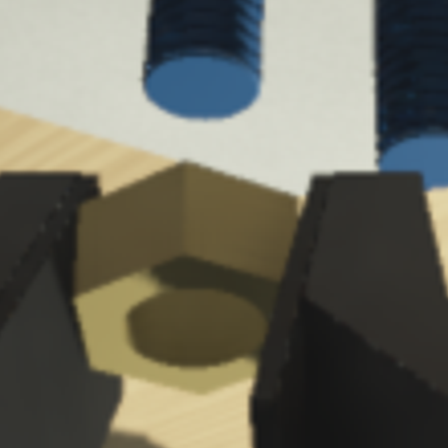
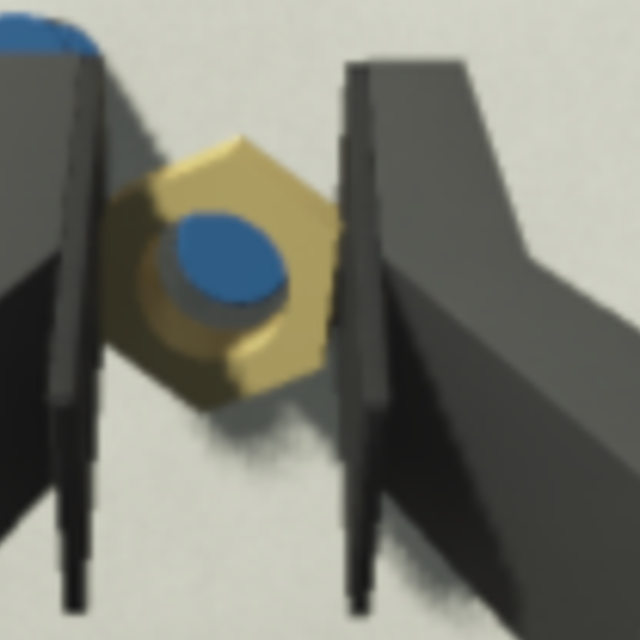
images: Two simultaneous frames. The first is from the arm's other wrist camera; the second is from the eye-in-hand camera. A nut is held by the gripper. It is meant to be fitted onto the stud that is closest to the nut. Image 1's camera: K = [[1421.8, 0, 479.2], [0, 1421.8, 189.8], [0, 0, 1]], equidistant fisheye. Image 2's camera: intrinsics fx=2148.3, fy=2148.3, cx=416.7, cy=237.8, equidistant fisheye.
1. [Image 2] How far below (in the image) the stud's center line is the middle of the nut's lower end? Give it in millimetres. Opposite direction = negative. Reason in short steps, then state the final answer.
Leading end at (228, 260), stud at (238, 244)
Gap along the axis ≈ 10.6 mm
Pushed straight on, it lands at (238, 246)
Its miss has a component of 1.4 px toward the bottom of the picture
Scale that way ≈ 15.98 px/mm
Offset = 1.4 / 15.98 = 0.1 mm
Answer: 0.1

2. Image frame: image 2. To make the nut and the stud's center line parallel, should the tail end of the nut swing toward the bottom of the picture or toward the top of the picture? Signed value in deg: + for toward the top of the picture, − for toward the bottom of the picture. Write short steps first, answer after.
Leading end at (228, 260)
10 mm back along its center line: (205, 300)
If it were straight, that would be at (217, 275)
The difference has a component of 25.1 px toward the bottom of the picture
At about 18.8 px/mm, that's 25.1 / 18.8 = 1.3 mm
Its tail end leans asin(1.3 / 10) = 7° that way, so its leading end points toward the top of the picture
Answer: 7

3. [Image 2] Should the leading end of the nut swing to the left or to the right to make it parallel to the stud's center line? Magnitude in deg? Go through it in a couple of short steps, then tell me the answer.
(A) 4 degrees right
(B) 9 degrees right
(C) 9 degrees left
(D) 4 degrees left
Leading end at (228, 260)
10 mm back along its center line: (205, 300)
If it were straight, that would be at (217, 275)
The difference has a component of 13.1 px to the left
At about 18.82 px/mm, that's 13.1 / 18.82 = 0.7 mm
Its tail end leans asin(0.7 / 10) = 4° that way, so its leading end points to the right
Answer: D
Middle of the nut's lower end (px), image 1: (193, 234)
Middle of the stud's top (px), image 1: (201, 90)
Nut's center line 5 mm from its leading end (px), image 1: (193, 304)
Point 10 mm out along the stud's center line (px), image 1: (194, 227)
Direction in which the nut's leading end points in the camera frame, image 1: [-0.13, -0.78, 0.61]
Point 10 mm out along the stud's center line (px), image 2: (228, 257)
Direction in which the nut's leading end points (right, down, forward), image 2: [0.04, -0.20, 0.98]
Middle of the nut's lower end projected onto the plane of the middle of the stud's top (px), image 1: (200, 89)

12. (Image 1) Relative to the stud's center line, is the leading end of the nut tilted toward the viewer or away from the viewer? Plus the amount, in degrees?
Away, 8 degrees

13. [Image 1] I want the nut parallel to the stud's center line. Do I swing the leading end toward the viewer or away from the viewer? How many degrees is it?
Toward, 8 degrees
